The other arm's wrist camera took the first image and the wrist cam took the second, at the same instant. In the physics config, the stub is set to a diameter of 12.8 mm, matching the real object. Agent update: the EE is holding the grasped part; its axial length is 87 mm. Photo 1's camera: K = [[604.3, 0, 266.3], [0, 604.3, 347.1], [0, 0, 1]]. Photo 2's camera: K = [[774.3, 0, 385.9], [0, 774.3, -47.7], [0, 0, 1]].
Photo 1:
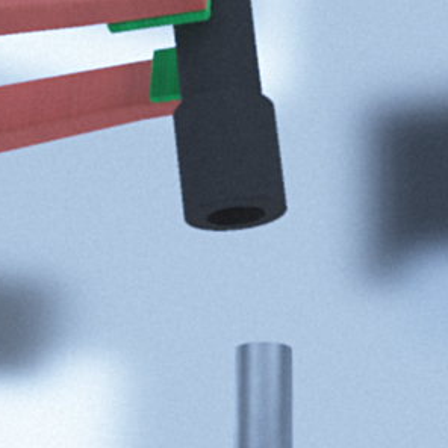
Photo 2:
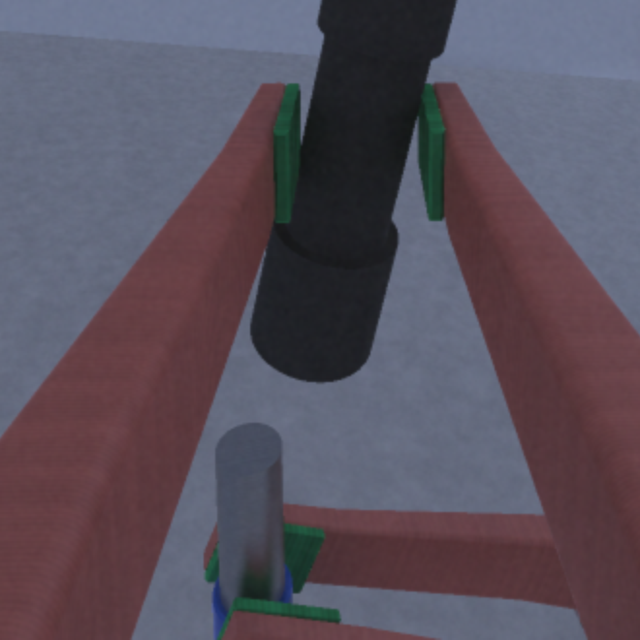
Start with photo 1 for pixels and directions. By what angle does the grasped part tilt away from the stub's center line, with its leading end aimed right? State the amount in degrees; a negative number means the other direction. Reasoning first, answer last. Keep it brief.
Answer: Leading end at (236, 216)
30 mm back along its center line: (220, 84)
If it were straight, that would be at (238, 98)
The difference has a component of 17.4 px left
At about 4.44 px/mm, that's 17.4 / 4.44 = 3.9 mm
Its tail end leans asin(3.9 / 30) = 7° that way, so its leading end points right
Final answer: +7
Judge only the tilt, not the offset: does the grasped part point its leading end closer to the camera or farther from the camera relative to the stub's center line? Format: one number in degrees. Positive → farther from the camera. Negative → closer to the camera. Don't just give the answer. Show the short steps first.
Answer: Leading end at (236, 216)
30 mm back along its center line: (220, 84)
If it were straight, that would be at (238, 98)
The difference has a component of 16.1 px closer to the camera
At about 2.99 px/mm, that's 16.1 / 2.99 = 5.4 mm
Its tail end leans asin(5.4 / 30) = 10° that way, so its leading end points farther from the camera
Final answer: +10
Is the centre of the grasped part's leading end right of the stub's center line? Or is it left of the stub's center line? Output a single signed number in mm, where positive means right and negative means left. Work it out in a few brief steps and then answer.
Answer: Leading end at (236, 216), stub at (263, 349)
Gap along the axis ≈ 26.8 mm
Pushed straight on, it lands at (233, 334)
Its miss has a component of 30.4 px left
Scale that way ≈ 4.66 px/mm
Offset = 30.4 / 4.66 = 6.5 mm
Final answer: -6.5
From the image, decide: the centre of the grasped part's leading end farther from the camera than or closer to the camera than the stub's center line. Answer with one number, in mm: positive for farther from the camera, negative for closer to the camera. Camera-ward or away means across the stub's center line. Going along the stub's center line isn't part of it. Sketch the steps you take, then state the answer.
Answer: Photo 1: leading end at (236, 216), stub at (263, 349)
Photo 2: leading end at (311, 334), stub at (248, 448)
Let g be the gap along the axis, d the offset away from photo 1's camera, and s the offset to the right in photo 1
s ≈ -6.5 mm
In photo 1 it looks 28.9 mm out along the axis: 0.97 g - 0.26 d - 0.01 s = 28.9
In photo 2 it looks 11.8 mm across the axis (right is positive): -1.0 d - 0.08 s = 11.8
Solving: g = 26.7 mm, d = -11.3 mm
Final answer: -11.3
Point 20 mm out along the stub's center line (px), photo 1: (264, 266)
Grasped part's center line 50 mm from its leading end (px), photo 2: (368, 87)
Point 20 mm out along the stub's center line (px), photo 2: (246, 355)
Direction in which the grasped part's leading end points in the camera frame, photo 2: [-0.22, 0.95, 0.24]
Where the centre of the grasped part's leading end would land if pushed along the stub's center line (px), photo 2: (312, 462)
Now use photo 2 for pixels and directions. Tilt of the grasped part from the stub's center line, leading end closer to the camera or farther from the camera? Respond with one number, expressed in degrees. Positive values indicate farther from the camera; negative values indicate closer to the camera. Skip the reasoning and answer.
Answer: +6
